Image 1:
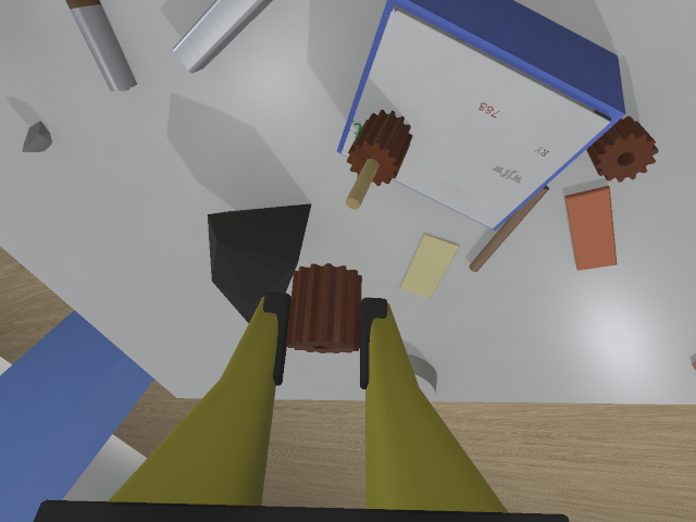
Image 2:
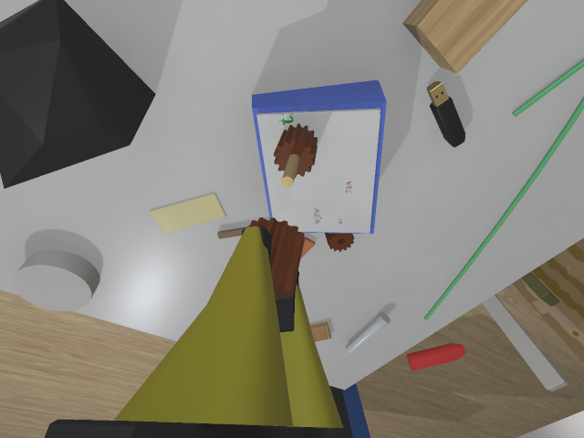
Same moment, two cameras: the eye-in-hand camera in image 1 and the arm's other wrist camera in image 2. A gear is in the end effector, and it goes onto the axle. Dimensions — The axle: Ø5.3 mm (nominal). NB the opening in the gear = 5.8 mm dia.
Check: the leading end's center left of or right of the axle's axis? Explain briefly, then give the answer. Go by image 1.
Leading end at (327, 276), axle at (352, 203)
Gap along the axis ≈ 30.4 mm
Pushed straight on, it lands at (361, 206)
Its miss has a component of 8.8 px right
Scale that way ≈ 2.9 px/mm
Offset = 8.8 / 2.9 = 3.0 mm
Answer: Right
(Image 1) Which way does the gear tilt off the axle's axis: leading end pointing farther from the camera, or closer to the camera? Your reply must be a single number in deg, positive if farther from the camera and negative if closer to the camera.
-7
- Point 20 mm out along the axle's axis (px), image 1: (331, 246)
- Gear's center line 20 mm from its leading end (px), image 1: (323, 344)
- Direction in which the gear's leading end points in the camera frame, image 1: [0.04, -0.92, 0.39]
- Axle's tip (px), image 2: (287, 182)
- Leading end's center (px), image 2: (277, 232)
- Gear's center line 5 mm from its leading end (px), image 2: (273, 245)
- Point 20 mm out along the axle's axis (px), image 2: (279, 208)
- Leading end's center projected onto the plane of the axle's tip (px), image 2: (289, 188)
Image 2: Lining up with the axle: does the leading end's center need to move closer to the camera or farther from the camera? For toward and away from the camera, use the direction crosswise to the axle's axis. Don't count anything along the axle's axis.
Closer
